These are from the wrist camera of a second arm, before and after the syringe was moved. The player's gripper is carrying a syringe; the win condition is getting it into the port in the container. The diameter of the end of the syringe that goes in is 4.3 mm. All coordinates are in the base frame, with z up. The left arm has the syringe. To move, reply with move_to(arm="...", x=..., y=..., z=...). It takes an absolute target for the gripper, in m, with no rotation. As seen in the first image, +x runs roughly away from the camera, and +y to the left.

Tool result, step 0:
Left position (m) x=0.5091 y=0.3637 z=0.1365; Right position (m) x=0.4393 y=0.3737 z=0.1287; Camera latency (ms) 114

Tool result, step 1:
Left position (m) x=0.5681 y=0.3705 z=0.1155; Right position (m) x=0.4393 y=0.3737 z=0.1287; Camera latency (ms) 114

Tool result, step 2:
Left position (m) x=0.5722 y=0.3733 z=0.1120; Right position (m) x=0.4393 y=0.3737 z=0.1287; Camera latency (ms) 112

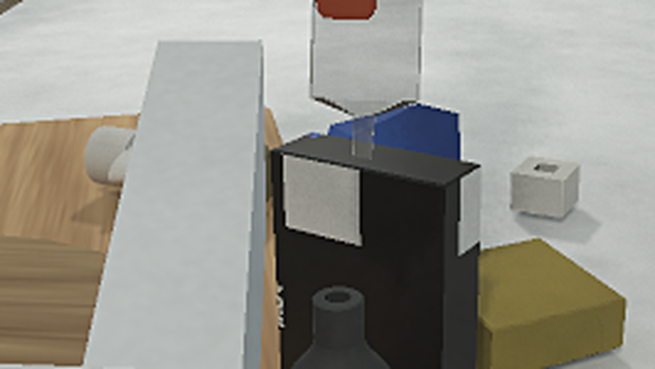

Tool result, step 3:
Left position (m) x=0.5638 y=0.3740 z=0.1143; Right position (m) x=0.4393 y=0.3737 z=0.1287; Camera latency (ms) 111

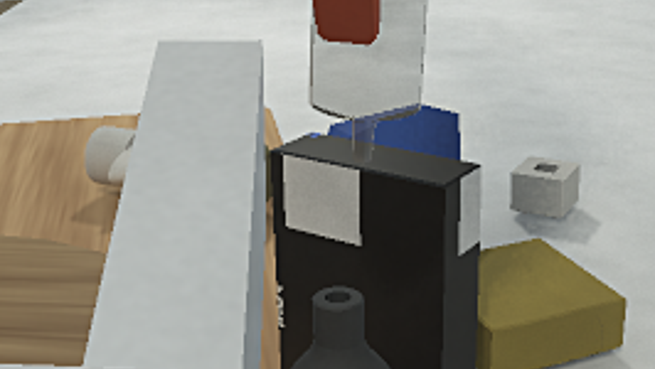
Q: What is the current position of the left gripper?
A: x=0.5638 y=0.3740 z=0.1143
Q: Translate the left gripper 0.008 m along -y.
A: move_to(arm="left", x=0.5638, y=0.3660, z=0.1143)
